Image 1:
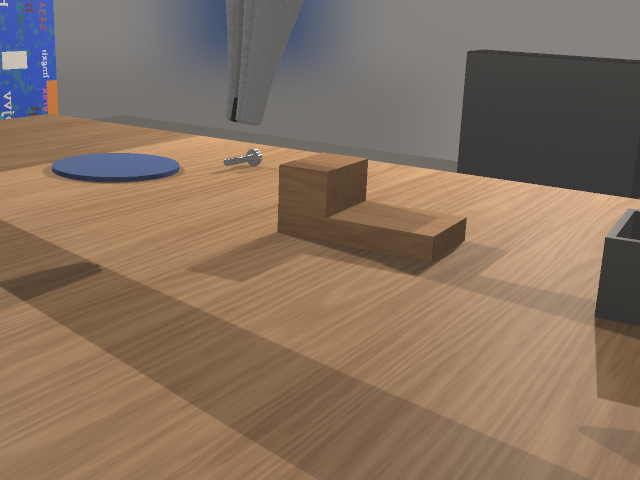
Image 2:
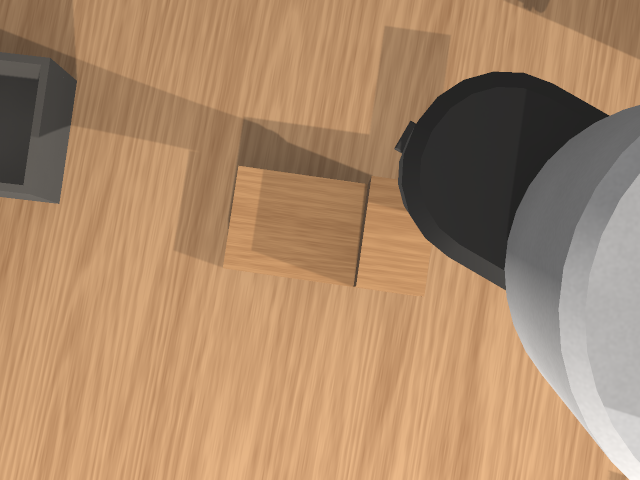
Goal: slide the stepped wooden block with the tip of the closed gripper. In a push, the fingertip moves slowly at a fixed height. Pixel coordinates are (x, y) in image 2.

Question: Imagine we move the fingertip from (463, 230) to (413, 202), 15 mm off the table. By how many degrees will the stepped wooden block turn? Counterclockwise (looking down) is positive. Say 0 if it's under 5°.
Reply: 14
